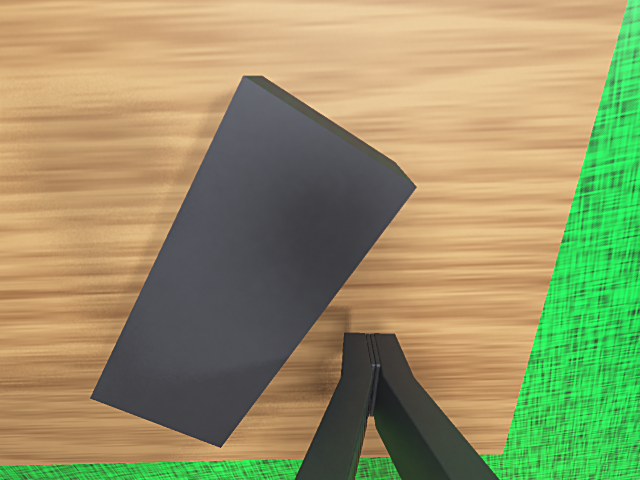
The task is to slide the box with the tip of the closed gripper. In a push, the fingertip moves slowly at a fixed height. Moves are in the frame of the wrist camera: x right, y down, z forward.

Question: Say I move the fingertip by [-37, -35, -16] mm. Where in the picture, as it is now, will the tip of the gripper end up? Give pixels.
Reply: [258, 266]

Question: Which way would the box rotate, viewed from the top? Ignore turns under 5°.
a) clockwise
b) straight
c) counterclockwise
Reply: c
